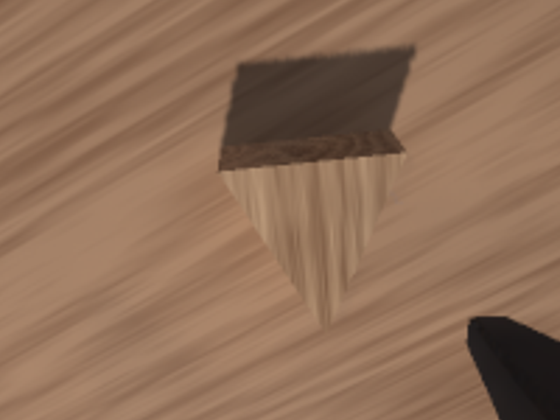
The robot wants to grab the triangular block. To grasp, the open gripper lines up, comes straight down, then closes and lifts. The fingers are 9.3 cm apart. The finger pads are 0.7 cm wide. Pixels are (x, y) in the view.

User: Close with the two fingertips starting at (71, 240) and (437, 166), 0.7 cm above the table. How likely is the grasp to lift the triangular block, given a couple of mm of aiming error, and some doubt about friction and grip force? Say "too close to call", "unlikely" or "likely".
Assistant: too close to call
